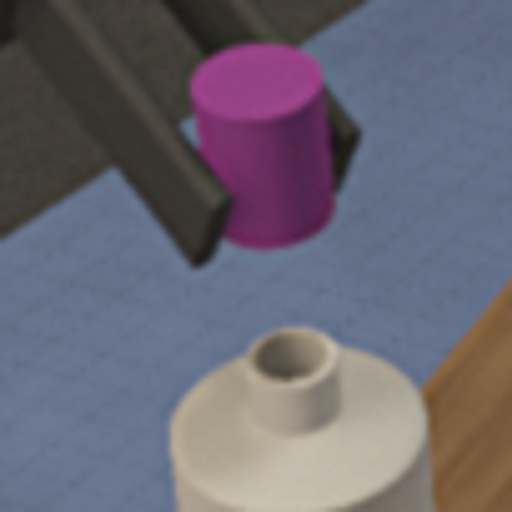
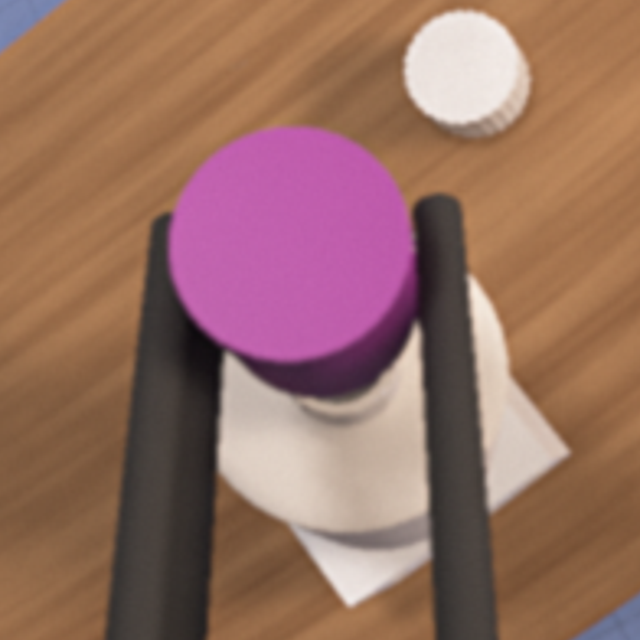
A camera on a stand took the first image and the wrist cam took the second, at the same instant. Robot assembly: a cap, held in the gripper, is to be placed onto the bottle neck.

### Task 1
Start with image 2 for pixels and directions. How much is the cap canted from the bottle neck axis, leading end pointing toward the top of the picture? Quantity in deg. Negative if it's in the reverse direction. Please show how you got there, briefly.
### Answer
Leading end at [319, 300]
20 mm back along its center line: [298, 261]
If it were straight, that would be at [298, 257]
The difference has a component of 3.6 px toward the bottom of the picture
At about 9.9 px/mm, that's 3.6 / 9.9 = 0.4 mm
Its tail end leans asin(0.4 / 20) = 1° that way, so its leading end points toward the top of the picture
Answer: 1
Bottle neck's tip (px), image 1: [291, 356]
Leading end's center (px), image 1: [271, 212]
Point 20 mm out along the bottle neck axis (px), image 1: [282, 271]
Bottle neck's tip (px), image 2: [336, 354]
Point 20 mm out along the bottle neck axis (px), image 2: [322, 326]
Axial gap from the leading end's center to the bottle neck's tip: 34.1 mm
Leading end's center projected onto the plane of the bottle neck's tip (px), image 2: [343, 353]
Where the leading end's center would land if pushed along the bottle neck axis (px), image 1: [287, 359]
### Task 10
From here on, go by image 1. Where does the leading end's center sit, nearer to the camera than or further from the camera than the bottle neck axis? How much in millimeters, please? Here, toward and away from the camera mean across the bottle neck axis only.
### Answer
Nearer, 0.6 mm
